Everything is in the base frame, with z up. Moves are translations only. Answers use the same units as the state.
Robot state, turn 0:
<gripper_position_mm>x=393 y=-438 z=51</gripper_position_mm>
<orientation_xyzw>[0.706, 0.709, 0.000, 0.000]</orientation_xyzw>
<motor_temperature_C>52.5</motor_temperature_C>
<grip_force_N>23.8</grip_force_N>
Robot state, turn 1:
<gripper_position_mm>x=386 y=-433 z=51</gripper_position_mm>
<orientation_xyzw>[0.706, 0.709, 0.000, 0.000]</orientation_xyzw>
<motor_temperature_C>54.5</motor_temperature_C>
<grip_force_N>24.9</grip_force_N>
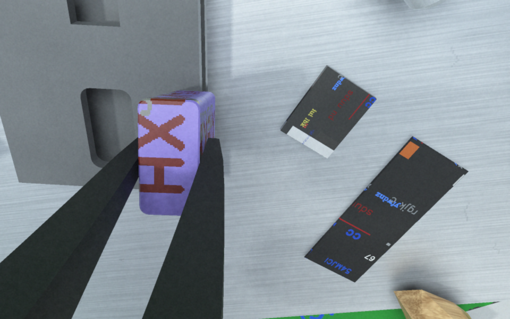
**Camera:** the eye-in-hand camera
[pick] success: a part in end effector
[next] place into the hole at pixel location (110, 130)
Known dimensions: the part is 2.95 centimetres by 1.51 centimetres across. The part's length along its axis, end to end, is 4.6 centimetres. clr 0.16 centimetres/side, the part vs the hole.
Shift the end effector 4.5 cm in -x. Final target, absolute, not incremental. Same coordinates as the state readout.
x=341 y=-433 z=51

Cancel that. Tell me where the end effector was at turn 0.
x=393 y=-438 z=51
